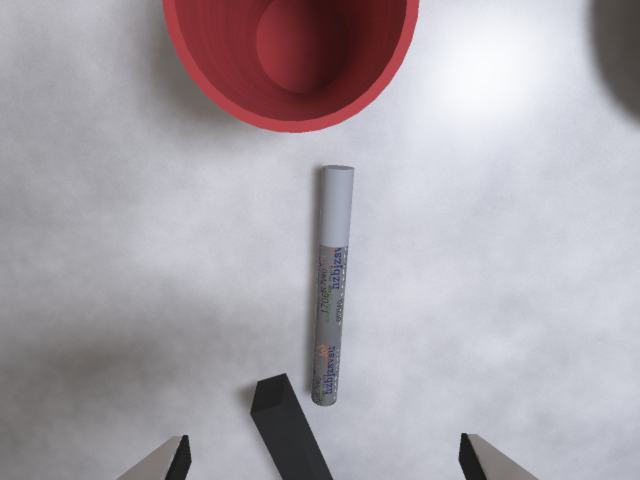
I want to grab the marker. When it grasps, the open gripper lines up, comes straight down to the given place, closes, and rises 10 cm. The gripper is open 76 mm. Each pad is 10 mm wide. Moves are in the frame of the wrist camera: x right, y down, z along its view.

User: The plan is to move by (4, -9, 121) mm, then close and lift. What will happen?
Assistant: It's held firmly, and lifts cleanly.

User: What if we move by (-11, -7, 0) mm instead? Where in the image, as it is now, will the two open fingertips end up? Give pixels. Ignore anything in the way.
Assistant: (149, 423) and (418, 421)

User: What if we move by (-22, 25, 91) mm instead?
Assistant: (204, 405) and (354, 404)
